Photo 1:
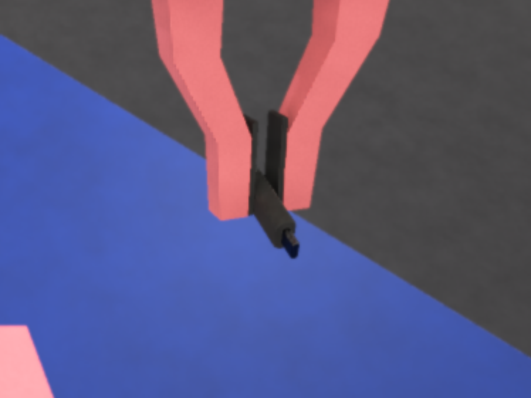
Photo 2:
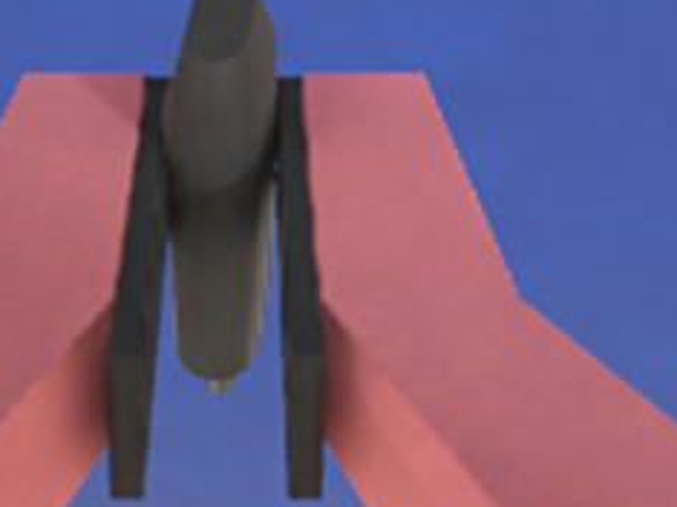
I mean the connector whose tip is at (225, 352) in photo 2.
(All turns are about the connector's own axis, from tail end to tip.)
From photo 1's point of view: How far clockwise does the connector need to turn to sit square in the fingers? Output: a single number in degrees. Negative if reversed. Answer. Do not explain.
10
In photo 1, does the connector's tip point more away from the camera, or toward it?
toward
